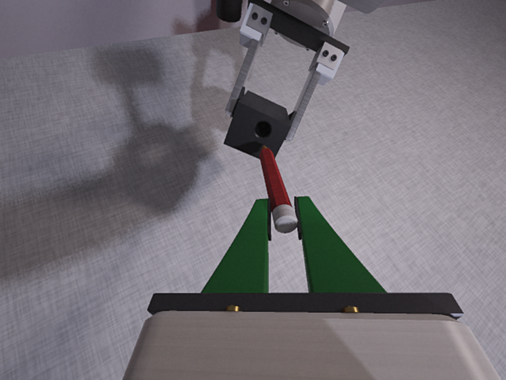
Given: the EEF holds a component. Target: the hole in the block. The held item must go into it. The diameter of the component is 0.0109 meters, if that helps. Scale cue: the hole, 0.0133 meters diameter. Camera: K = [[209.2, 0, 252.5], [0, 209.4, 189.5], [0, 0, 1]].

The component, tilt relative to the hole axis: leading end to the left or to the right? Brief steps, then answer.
Leading end at [263, 145]
50 mm back along its center line: [271, 173]
If it were straight, that would be at [260, 171]
The difference has a component of 11.2 px to the right
At about 1.54 px/mm, that's 11.2 / 1.54 = 7.3 mm
Its tail end leans asin(7.3 / 50) = 8° that way, so its leading end points to the left
Answer: left
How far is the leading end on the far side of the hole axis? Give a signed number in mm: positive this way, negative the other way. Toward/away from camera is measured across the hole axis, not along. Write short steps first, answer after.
Leading end at [263, 145], hole at [262, 129]
Gap along the axis ≈ 2.8 mm
Pushed straight in, it lands at [263, 144]
Its miss has a component of 14.1 px further from the camera
Scale that way ≈ 1.16 px/mm
Offset = 14.1 / 1.16 = 12.2 mm
Answer: 12.2
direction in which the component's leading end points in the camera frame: [-0.06, -0.54, 0.84]
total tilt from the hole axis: 8 deg
